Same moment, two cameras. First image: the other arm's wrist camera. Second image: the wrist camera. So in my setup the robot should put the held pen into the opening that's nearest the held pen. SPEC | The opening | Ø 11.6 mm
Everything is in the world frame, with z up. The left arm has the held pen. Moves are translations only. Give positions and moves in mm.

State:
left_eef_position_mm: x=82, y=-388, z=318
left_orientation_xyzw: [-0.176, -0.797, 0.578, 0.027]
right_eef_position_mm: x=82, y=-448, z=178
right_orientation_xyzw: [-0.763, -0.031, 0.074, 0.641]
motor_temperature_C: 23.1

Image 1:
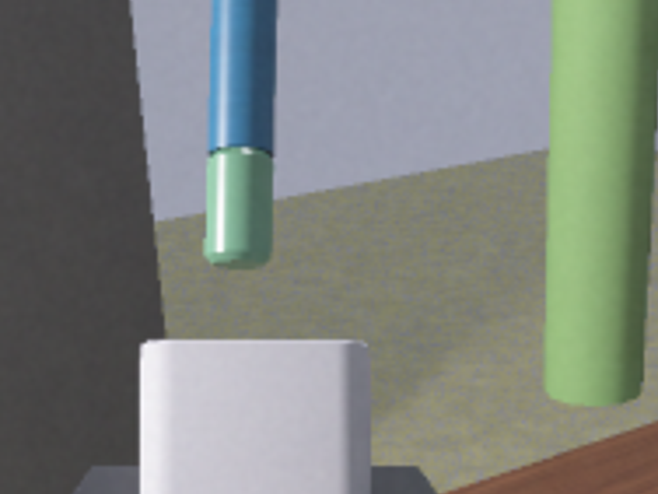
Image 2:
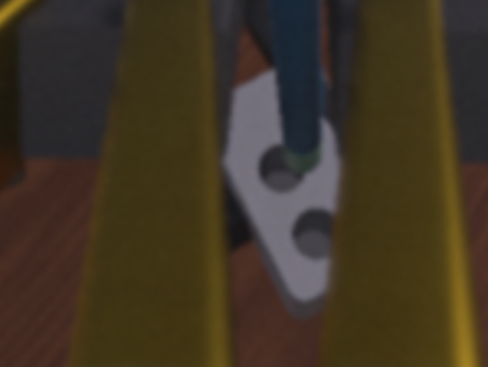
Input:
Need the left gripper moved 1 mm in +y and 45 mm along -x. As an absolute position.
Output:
x=37, y=-387, z=318
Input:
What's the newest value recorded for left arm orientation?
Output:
[-0.176, -0.797, 0.578, 0.027]
